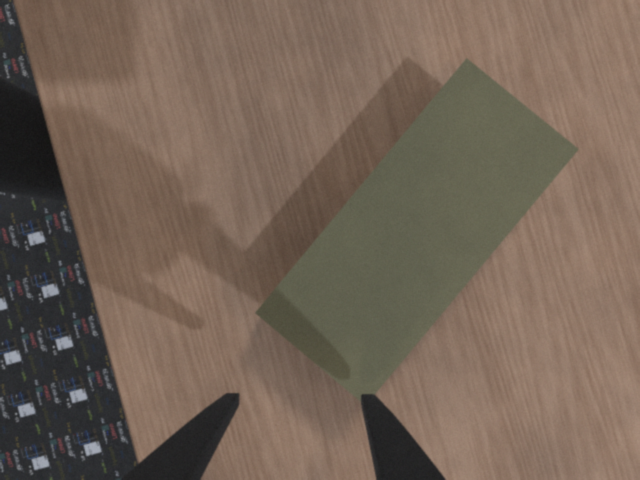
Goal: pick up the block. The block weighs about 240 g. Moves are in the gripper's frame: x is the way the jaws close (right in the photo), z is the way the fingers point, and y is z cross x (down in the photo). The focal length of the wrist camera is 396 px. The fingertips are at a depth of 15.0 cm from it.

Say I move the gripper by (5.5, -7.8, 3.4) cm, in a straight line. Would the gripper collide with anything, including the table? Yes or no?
Yes

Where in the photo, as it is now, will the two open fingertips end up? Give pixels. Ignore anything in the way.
(374, 201) and (473, 201)

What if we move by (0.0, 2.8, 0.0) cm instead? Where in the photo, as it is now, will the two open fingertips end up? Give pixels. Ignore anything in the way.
(239, 473) and (361, 475)

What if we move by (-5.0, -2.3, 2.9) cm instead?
(144, 321) and (245, 322)
